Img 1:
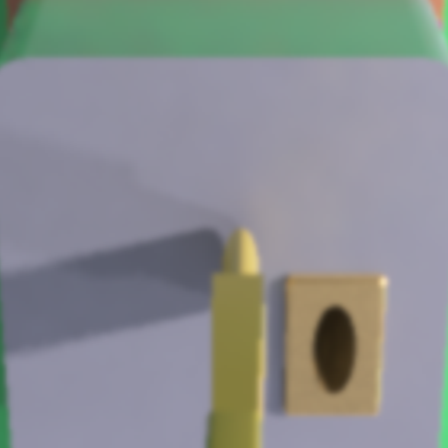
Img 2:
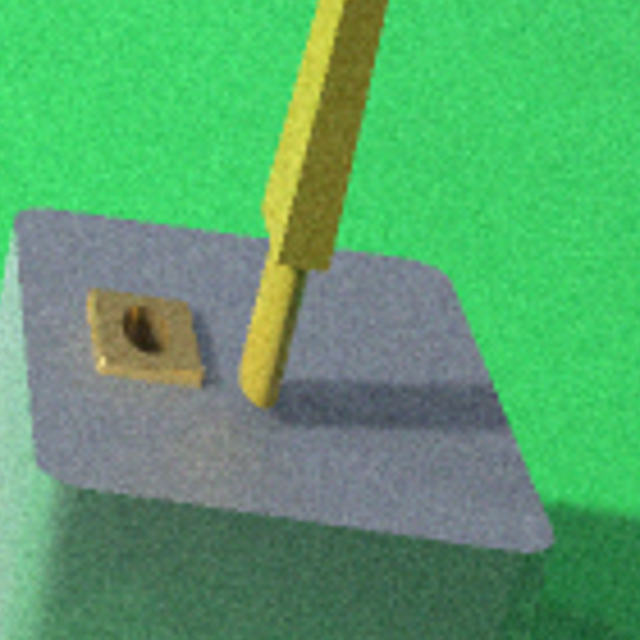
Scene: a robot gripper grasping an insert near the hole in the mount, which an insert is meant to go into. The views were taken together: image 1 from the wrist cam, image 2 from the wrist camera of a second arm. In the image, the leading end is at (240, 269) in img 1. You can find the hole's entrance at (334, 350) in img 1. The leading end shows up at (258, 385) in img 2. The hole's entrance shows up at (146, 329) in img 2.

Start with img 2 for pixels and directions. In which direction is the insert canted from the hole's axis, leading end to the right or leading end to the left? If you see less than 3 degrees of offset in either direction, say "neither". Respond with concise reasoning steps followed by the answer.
Leading end at (258, 385)
30 mm back along its center line: (327, 107)
If it were straight, that would be at (320, 103)
The difference has a component of 7.6 px to the right
At about 11.2 px/mm, that's 7.6 / 11.2 = 0.7 mm
Its back end leans asin(0.7 / 30) = 1° that way, so its leading end points to the left
So: neither
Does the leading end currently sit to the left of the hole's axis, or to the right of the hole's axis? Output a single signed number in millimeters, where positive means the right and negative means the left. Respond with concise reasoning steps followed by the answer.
Leading end at (258, 385), hole at (146, 329)
Gap along the axis ≈ 0.4 mm
Pushed straight in, it lands at (257, 389)
Its miss has a component of 121.2 px to the right
Scale that way ≈ 10.47 px/mm
Offset = 121.2 / 10.47 = 11.6 mm
So: +11.6
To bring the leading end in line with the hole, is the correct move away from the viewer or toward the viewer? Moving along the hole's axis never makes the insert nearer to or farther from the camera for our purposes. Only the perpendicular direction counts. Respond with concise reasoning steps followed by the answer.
Img 2: leading end at (258, 385), hole at (146, 329)
Img 1: leading end at (240, 269), hole at (334, 350)
Let g be the gap along the axis, d the offset away from img 2's camera, and s the offset to the right in img 2
s ≈ 11.6 mm
In img 2 it looks -2.9 mm out along the axis: 0.9 g + 0.44 d - 0.01 s = -2.9
In img 1 it looks -9.4 mm out along the axis: 0.43 g + 0.85 d - 0.3 s = -9.4
Solving: g = 0.4 mm, d = -7.2 mm
So: away
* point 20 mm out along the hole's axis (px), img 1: (345, 440)
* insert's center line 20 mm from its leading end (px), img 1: (237, 350)
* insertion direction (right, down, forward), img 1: [0.00, -0.53, 0.85]
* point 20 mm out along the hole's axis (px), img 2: (182, 149)
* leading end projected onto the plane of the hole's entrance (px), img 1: (240, 268)
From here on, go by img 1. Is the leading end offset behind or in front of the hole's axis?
in front
